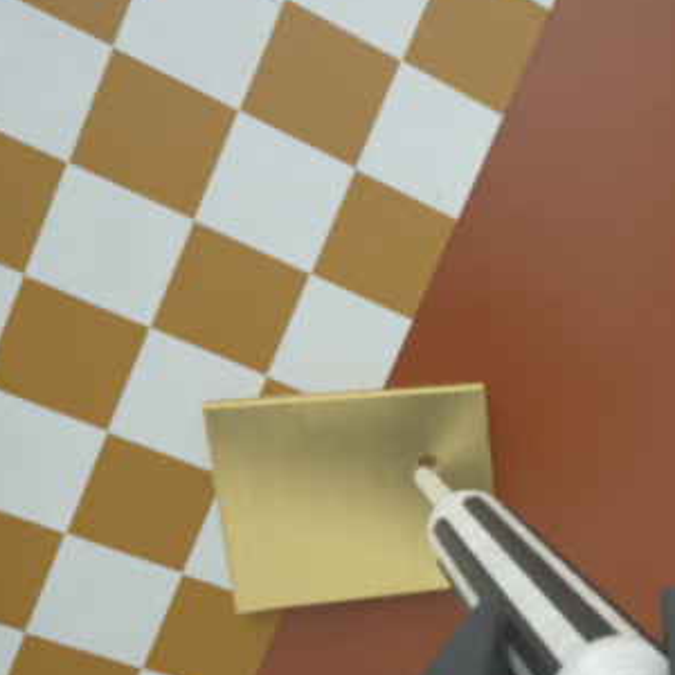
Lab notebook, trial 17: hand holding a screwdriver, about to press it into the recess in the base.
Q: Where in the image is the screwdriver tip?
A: (423, 475)

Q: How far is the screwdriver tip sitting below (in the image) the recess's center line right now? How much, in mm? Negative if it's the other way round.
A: 2.3

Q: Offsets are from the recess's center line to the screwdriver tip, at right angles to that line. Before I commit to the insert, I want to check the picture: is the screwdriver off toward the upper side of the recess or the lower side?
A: It's off toward the lower side in the picture.

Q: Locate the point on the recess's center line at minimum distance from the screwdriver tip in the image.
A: (427, 465)

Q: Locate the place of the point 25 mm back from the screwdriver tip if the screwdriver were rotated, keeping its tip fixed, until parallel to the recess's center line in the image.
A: (416, 504)

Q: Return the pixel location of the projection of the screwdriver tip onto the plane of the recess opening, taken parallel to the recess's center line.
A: (423, 473)

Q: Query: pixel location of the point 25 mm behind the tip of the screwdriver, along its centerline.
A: (446, 502)

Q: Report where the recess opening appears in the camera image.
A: (427, 463)

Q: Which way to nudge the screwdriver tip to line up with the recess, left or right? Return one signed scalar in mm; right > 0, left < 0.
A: 1.0

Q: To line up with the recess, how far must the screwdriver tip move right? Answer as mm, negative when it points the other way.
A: 1.0

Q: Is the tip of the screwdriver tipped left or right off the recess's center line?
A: Left

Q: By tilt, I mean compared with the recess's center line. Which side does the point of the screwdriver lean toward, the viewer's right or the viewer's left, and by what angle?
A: The viewer's left, 12°

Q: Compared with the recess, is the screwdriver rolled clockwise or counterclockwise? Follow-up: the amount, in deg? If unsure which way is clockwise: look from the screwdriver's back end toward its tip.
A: Can't tell exactly from this view: probably between 28 degrees clockwise and 0 degrees. A closer look or another angle would help.
